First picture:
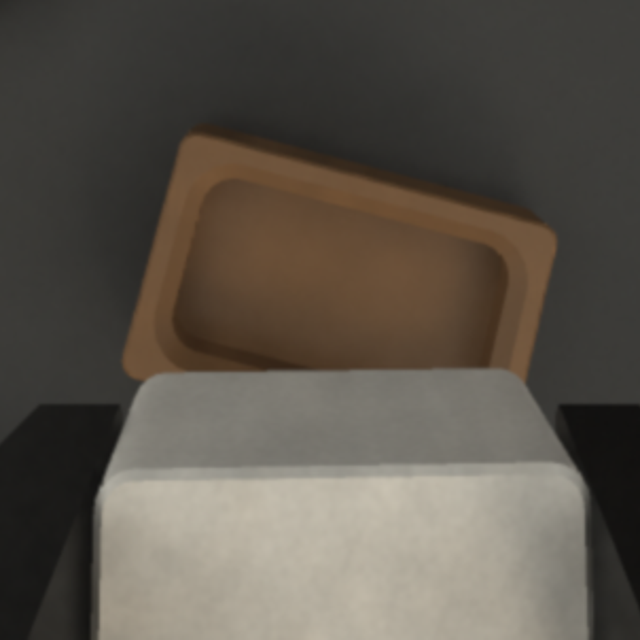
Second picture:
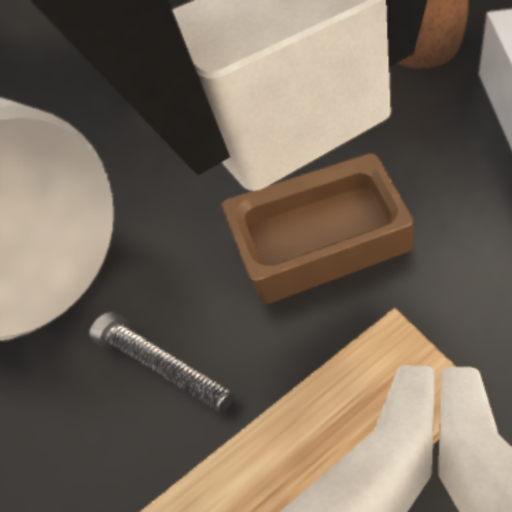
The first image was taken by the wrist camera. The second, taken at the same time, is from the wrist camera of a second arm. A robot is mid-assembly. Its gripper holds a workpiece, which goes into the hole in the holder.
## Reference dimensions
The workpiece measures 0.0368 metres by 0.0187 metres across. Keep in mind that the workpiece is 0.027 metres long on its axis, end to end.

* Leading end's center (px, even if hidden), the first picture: [332, 474]
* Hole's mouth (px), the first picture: [342, 300]
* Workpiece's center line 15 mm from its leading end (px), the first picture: [338, 538]
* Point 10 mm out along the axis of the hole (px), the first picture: [345, 320]
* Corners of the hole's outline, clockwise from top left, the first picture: [209, 173], [518, 255], [477, 431], [162, 347]
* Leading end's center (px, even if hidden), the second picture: [302, 129]
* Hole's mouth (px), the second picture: [317, 211]
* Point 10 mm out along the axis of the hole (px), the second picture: [311, 187]
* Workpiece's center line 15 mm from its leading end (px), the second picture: [288, 68]
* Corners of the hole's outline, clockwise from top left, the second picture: [238, 206], [367, 165], [395, 216], [261, 263]
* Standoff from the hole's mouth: 37 mm
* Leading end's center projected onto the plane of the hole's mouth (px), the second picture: [326, 233]
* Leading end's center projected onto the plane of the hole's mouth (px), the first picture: [322, 366]
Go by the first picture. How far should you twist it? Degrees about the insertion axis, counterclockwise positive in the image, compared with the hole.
-15
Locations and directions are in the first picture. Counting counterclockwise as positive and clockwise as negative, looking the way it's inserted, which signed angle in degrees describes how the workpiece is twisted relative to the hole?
15°
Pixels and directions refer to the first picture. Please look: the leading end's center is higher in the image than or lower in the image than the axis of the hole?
Lower
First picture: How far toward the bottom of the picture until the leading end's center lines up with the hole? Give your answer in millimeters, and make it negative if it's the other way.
-8
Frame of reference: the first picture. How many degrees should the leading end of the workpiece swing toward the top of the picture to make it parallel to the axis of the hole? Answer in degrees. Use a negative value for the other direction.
0
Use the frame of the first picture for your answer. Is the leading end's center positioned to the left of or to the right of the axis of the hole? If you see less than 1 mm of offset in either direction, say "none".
Left
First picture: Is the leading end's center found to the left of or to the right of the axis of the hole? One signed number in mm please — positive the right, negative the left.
-2
